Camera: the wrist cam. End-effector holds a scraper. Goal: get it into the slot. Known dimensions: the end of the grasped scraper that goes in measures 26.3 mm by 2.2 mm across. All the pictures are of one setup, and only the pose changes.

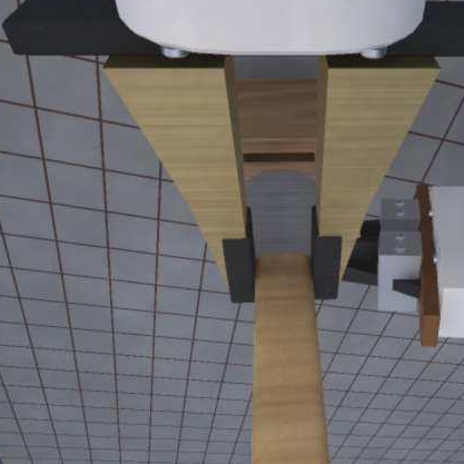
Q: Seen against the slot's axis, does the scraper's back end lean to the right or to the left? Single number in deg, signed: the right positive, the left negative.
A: 0
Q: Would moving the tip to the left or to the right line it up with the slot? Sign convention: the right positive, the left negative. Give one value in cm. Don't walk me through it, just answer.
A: 0.00
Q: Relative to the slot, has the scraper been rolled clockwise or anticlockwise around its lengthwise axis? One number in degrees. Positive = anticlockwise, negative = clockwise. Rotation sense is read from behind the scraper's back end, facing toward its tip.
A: 0
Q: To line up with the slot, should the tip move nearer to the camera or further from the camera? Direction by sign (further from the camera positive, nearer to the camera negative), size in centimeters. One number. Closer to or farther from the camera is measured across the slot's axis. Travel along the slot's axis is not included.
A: 0.00
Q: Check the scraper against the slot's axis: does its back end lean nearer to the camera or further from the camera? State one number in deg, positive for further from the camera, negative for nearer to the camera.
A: 0
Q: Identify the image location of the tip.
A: (280, 170)

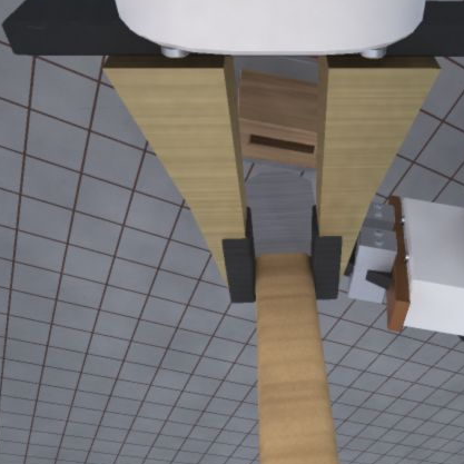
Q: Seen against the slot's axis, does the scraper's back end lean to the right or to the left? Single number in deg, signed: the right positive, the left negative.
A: 2
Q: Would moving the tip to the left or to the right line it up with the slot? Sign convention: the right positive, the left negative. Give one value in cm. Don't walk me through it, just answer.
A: 0.35
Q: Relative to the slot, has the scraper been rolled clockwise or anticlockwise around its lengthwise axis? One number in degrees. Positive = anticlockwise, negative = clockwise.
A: 12
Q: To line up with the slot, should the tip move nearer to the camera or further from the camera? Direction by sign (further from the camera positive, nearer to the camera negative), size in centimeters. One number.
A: 0.41
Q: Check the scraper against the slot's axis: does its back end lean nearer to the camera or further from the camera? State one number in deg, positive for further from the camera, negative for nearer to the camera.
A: 0
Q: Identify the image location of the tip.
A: (275, 173)
